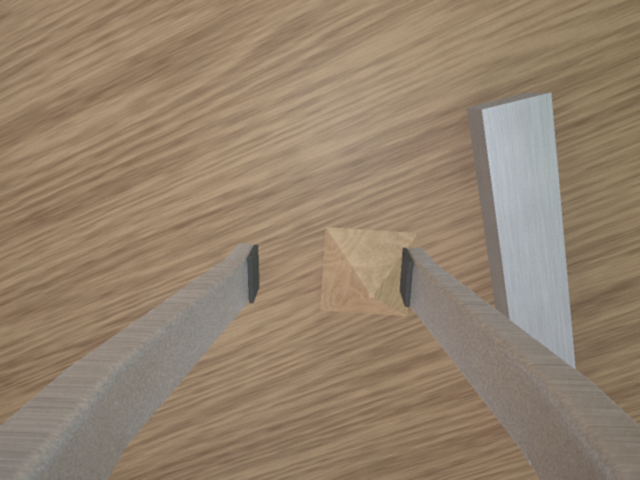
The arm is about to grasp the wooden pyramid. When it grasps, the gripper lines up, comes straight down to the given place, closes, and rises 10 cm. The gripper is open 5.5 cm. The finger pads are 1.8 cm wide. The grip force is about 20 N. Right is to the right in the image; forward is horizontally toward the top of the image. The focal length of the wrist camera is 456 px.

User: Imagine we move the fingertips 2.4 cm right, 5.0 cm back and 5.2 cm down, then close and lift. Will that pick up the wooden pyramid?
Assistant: No

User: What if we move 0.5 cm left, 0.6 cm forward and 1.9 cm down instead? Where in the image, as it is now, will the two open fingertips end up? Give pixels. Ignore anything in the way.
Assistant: [254, 235] and [384, 238]

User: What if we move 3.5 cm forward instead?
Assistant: [255, 176] and [406, 179]

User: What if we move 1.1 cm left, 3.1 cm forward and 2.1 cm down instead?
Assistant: [236, 177] and [369, 180]

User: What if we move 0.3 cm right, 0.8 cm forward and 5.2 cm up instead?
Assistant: [239, 308] and [439, 313]
